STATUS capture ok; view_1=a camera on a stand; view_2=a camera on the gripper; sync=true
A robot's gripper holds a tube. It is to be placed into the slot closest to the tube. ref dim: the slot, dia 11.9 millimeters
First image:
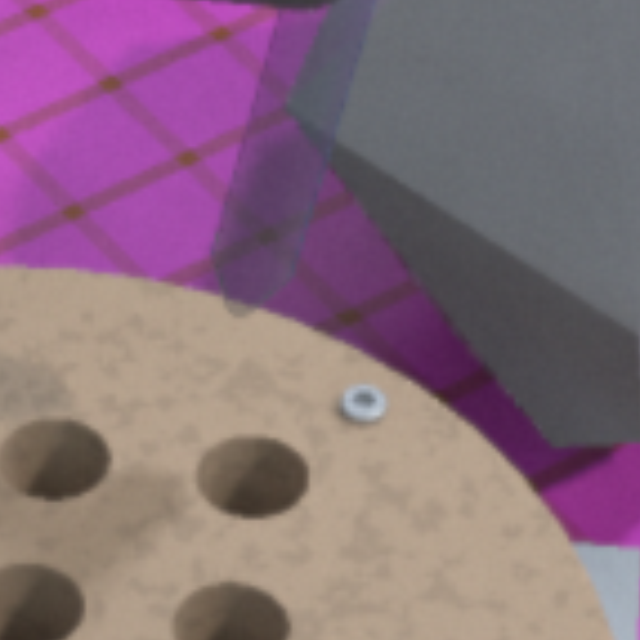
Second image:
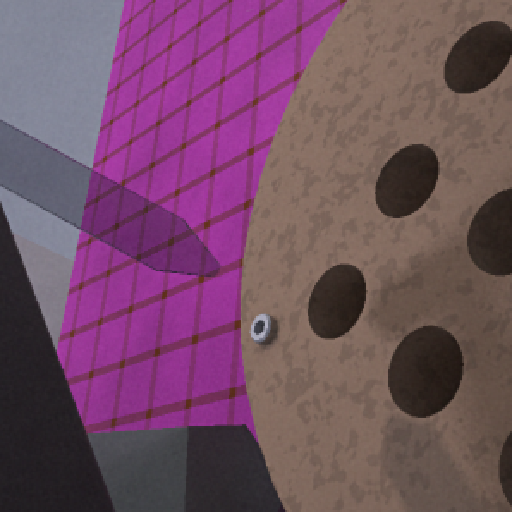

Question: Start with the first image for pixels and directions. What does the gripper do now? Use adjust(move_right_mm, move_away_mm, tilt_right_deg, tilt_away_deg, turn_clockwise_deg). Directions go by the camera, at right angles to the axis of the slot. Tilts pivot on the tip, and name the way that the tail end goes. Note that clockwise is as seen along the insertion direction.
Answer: adjust(1.9, -3.5, -10, 2, 0)
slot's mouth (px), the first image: x=252, y=476
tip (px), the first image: x=237, y=311
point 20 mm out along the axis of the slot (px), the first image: x=256, y=340
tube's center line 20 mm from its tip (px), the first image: x=278, y=173
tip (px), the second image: x=216, y=270
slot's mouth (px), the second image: x=336, y=300
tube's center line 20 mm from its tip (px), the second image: x=94, y=203
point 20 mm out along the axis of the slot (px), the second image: x=224, y=246
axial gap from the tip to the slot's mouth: 21 mm
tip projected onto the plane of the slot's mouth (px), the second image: x=333, y=326
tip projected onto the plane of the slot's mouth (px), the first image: x=234, y=451
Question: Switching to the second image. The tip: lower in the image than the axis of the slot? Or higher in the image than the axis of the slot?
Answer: lower
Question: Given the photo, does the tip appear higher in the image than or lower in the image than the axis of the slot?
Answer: lower
